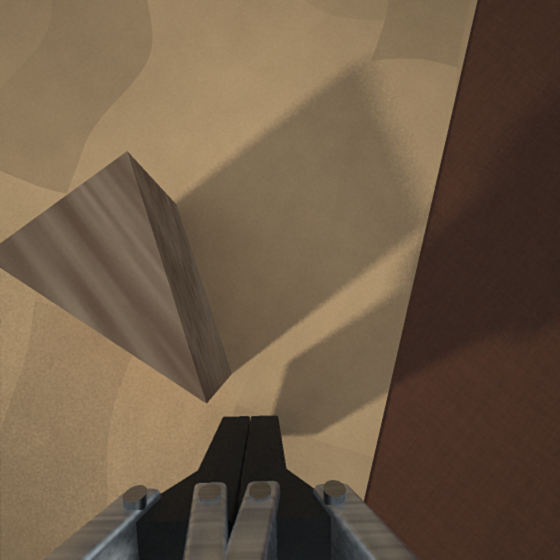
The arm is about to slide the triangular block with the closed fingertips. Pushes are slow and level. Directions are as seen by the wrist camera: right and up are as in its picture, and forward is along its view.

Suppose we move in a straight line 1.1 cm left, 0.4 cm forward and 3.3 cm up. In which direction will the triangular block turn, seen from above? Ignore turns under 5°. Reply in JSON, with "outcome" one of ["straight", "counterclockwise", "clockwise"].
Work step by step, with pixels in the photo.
The push goes from (251, 445) to (219, 338).
In the photo, it goes mostly up.
The center of mass is at (139, 276). Projected to the push's height, it's at (152, 280).
The push's line passes right of the center of mass.
Pushing up, right of the center of mass, turns it counterclockwise.
Answer: {"outcome": "counterclockwise"}
